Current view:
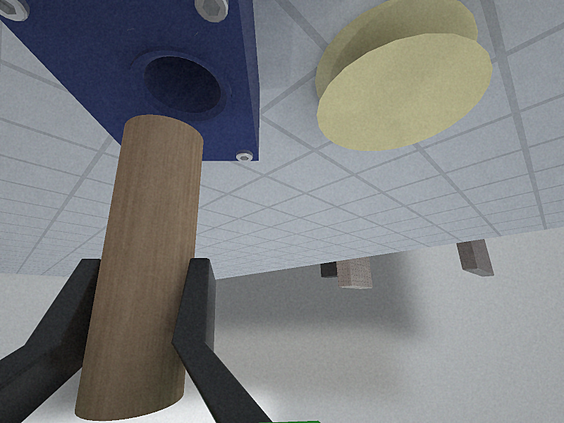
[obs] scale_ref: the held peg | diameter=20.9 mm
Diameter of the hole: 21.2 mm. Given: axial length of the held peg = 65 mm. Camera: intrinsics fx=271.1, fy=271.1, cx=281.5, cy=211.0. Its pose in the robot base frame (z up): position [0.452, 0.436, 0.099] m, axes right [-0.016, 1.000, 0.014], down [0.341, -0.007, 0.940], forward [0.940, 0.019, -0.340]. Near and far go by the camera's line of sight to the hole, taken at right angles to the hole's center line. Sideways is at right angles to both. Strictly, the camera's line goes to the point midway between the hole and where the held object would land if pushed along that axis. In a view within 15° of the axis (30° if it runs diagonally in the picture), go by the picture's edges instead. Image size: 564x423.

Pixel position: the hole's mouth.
(183, 93)
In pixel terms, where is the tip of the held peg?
(165, 137)
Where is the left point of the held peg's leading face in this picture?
(124, 128)
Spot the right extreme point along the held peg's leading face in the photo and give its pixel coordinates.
(202, 144)
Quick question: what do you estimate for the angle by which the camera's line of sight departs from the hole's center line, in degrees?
49 degrees
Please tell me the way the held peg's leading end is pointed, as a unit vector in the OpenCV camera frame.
[-0.01, -0.96, 0.29]
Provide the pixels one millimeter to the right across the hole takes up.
3.8
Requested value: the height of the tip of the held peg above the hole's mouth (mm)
12.2 mm
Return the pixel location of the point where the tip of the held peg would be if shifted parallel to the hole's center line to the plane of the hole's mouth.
(171, 103)
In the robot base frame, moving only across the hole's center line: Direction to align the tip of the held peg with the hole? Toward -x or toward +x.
-x
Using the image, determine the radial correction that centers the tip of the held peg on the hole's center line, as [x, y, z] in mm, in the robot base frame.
[-4.1, 4.9, 0.0]
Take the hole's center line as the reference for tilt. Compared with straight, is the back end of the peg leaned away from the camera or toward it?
Away from the camera
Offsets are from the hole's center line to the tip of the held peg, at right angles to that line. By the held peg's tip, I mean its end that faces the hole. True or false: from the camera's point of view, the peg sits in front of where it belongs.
False
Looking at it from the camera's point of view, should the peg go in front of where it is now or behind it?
front
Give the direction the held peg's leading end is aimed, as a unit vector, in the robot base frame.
[-0.06, 0.00, -1.00]
